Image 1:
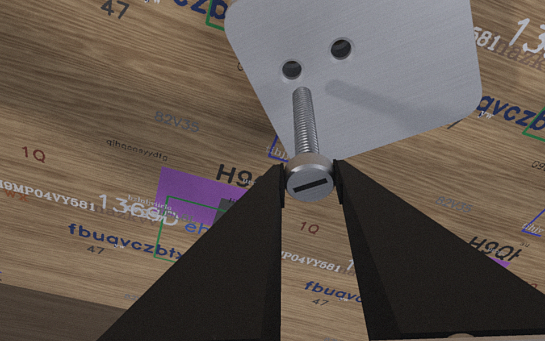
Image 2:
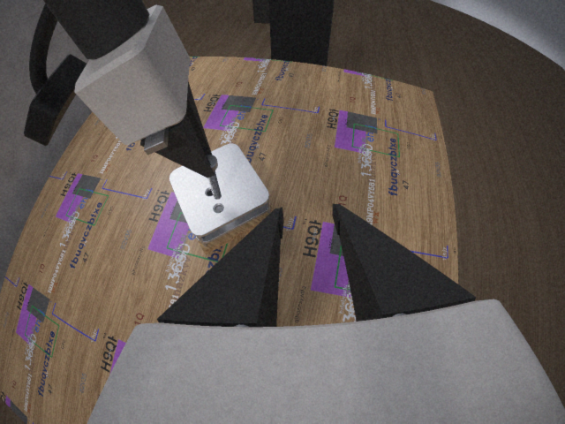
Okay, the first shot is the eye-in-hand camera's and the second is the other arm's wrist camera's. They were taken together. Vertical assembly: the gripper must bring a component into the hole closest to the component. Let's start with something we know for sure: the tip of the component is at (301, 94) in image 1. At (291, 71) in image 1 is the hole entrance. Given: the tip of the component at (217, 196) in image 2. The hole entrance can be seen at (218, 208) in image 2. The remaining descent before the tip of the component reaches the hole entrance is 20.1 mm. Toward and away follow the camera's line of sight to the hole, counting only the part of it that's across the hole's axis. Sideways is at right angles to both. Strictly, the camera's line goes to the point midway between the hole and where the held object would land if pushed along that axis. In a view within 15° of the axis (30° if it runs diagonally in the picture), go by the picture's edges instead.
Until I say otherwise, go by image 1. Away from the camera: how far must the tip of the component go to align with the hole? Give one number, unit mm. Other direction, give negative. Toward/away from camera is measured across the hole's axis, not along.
-4
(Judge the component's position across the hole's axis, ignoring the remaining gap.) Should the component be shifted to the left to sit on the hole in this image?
Yes
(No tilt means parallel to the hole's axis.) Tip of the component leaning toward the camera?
Yes
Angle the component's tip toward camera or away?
away
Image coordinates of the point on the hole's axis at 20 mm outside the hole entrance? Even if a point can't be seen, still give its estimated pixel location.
(292, 87)
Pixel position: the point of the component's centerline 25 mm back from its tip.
(304, 122)
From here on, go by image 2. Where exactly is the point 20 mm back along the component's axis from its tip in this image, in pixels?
(214, 187)
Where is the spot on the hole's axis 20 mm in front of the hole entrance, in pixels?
(214, 200)
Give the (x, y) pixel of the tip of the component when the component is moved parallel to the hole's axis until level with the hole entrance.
(221, 204)
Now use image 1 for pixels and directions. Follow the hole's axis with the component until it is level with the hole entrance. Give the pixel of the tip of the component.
(300, 78)
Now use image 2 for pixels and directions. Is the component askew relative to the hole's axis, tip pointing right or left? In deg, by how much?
4 degrees left
